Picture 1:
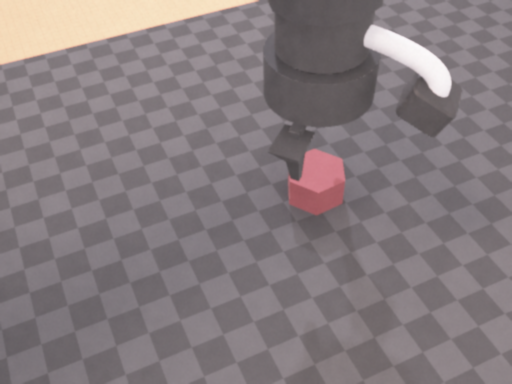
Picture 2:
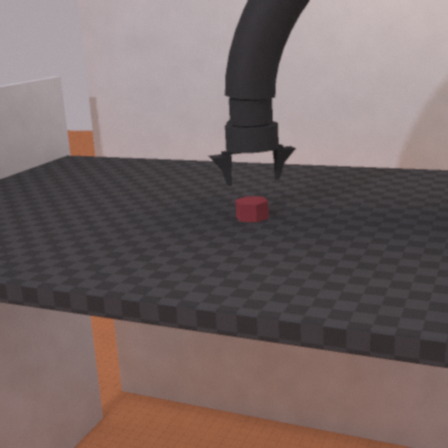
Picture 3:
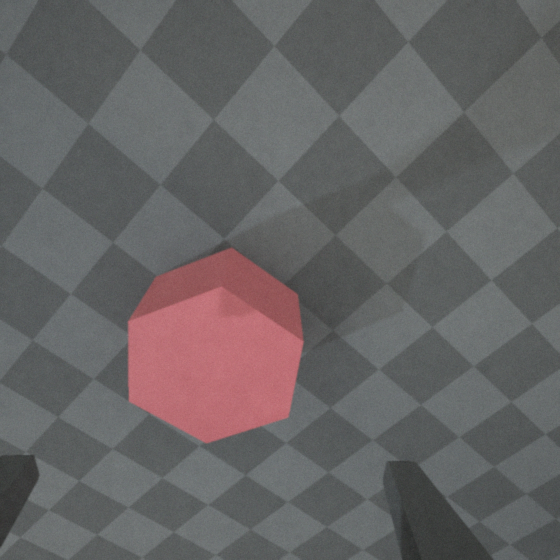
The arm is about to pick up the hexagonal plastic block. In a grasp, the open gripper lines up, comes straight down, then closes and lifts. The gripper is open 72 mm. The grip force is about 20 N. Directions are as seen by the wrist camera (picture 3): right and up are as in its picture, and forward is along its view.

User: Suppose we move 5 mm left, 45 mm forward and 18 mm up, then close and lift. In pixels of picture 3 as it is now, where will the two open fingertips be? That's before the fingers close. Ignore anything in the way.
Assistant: [104, 342] and [332, 348]

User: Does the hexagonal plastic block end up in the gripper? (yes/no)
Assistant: yes

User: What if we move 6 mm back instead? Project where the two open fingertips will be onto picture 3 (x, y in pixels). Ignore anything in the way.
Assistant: [18, 478] and [392, 483]

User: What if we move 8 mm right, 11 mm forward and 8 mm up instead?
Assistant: [100, 408] and [408, 414]

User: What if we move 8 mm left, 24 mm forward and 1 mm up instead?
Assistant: [60, 419] and [332, 424]
